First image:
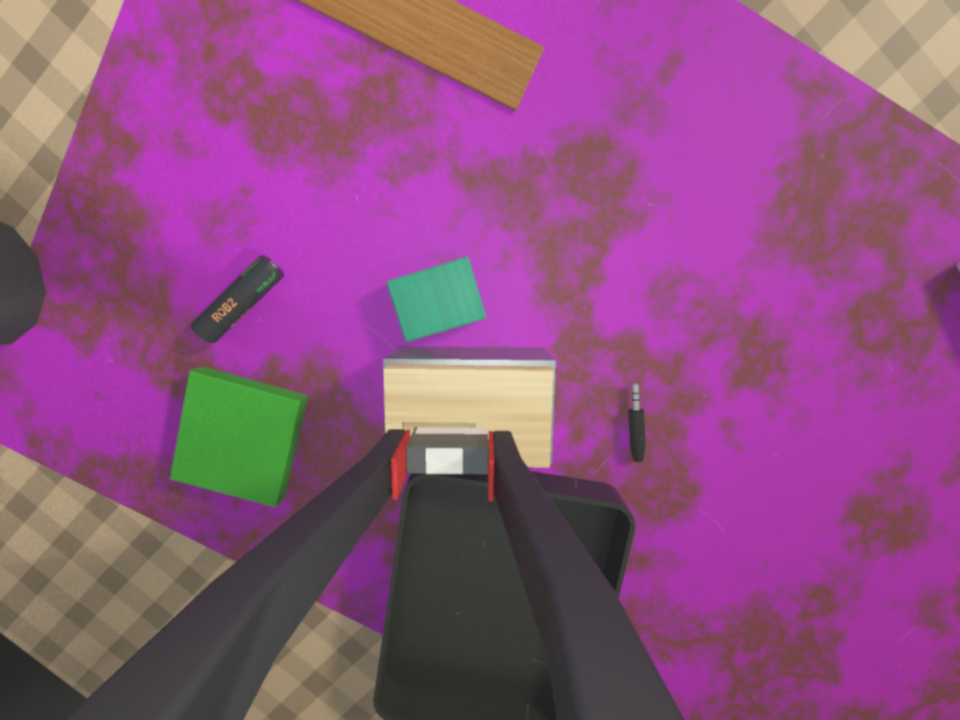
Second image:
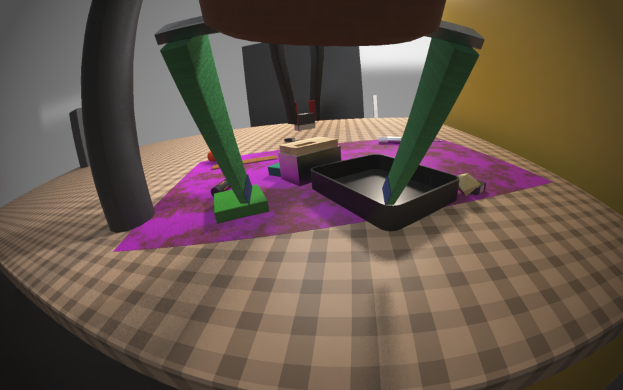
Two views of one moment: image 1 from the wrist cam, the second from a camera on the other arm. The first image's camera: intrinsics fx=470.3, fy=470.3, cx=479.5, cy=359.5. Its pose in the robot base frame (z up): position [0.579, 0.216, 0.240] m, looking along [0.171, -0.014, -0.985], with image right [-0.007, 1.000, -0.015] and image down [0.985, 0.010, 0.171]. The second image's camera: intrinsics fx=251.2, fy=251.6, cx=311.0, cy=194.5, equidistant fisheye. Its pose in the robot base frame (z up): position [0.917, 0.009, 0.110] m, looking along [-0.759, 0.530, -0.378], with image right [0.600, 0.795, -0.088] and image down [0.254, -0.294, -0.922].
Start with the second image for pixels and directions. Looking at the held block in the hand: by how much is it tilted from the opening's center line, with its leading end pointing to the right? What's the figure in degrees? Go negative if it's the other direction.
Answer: -1
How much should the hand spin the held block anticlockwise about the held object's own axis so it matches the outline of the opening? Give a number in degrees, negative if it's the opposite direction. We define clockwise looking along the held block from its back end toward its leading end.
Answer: 0
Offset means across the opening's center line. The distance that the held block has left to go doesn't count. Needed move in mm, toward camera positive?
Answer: 8 mm
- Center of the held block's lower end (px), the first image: (451, 439)
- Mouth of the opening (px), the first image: (439, 437)
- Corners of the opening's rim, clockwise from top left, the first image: (401, 421), (475, 422), (475, 452), (402, 451)
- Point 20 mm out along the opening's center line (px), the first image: (433, 454)
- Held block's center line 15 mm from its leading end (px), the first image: (448, 454)
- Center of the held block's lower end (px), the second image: (305, 129)
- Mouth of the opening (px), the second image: (304, 143)
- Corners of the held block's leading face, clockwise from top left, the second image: (294, 130), (311, 127), (315, 128), (298, 131)
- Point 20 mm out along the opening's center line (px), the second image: (303, 129)
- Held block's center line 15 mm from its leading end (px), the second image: (304, 118)
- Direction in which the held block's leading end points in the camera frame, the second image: [0.07, 0.92, 0.38]
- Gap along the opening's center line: 18 mm
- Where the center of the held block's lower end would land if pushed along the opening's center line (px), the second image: (306, 142)
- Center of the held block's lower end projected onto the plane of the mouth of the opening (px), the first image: (454, 424)
